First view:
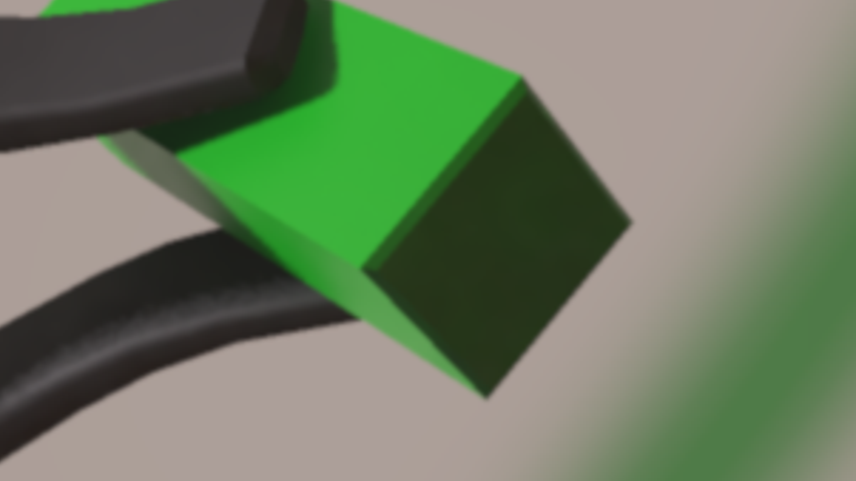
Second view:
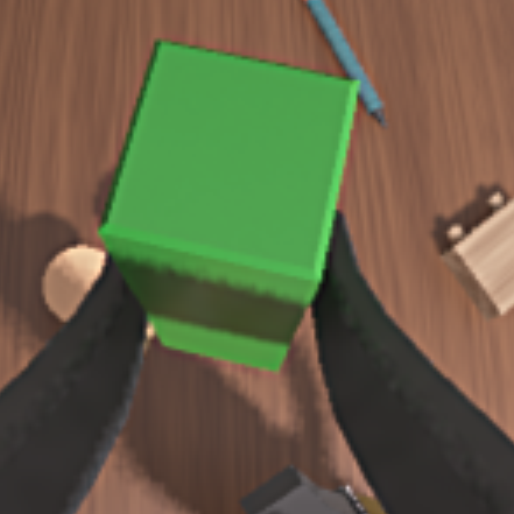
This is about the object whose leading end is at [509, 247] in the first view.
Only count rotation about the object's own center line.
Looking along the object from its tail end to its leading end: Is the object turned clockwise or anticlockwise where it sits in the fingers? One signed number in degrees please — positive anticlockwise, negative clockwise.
-13

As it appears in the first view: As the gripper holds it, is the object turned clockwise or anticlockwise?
anticlockwise

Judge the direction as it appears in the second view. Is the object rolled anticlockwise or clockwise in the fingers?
clockwise
